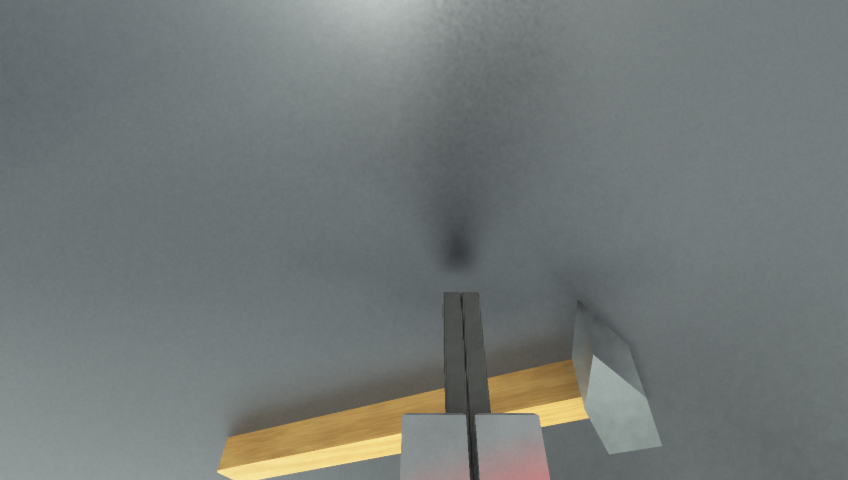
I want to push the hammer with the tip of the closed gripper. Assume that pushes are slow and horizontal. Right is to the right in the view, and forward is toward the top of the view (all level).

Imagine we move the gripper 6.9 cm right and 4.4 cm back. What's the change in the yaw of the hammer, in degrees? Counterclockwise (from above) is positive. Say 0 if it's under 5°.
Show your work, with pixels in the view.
The push goes from (460, 301) to (631, 371).
In the view, it goes mostly right.
The center of mass is at (580, 397). Projected to the push's height, it's at (579, 393).
The push's line passes above the center of mass.
Pushing right, above the center of mass, turns it clockwise.
Answer: -31

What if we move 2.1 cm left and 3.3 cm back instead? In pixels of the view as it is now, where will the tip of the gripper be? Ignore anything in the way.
(397, 354)
